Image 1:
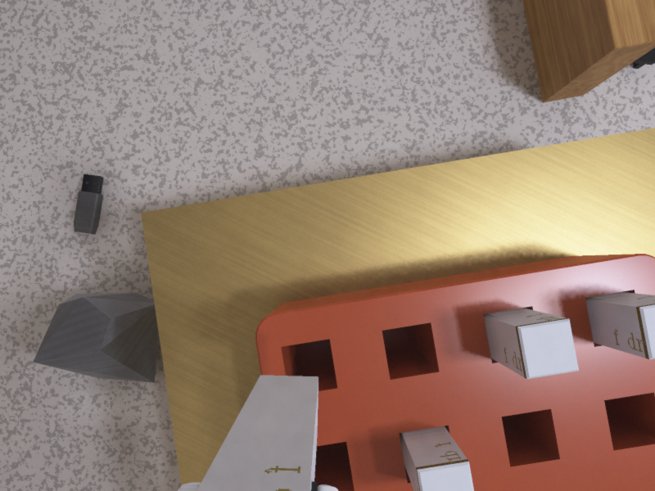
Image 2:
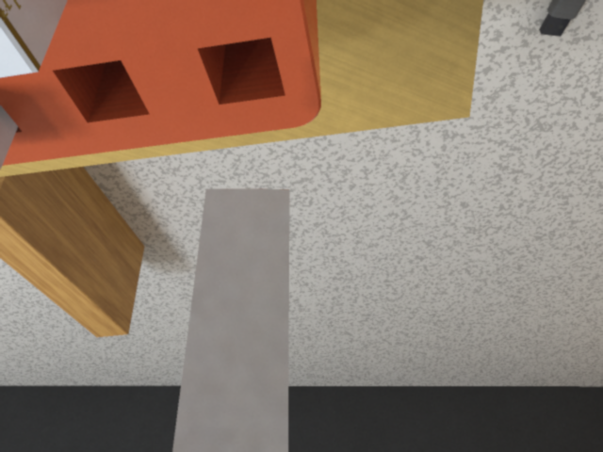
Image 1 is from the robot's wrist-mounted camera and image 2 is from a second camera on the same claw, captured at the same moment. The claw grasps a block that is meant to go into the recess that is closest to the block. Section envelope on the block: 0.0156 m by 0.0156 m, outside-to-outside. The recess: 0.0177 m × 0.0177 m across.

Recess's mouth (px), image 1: (309, 367)
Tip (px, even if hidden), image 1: (288, 404)
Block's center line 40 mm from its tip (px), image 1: (271, 471)
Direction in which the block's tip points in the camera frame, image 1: [0.01, 0.02, 1.00]
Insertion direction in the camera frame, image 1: [0.02, 0.04, 1.00]
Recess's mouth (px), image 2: (243, 73)
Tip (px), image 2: (250, 212)
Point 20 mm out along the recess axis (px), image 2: (239, 131)
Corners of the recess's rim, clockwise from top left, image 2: (197, 48), (271, 37), (285, 95), (218, 104)
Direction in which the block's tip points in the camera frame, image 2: [-0.01, -0.81, 0.59]
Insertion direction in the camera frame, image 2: [-0.01, -0.82, 0.57]
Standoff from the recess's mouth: 43.3 mm
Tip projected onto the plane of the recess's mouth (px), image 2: (257, 70)
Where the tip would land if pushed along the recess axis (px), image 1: (299, 369)

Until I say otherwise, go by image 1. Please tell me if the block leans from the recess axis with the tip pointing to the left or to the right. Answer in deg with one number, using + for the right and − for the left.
0

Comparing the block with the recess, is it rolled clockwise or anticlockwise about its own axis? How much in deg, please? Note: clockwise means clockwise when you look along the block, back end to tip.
Clockwise, 11°

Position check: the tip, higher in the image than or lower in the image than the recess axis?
Lower

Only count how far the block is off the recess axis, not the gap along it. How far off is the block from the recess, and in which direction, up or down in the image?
0.7 mm down

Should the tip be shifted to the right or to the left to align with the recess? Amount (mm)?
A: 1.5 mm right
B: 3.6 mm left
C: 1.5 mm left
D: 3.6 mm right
D

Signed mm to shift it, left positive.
-3.6 mm

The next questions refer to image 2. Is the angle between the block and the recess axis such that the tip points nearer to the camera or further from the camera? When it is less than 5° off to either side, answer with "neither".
neither

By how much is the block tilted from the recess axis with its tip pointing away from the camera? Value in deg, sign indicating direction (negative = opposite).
1
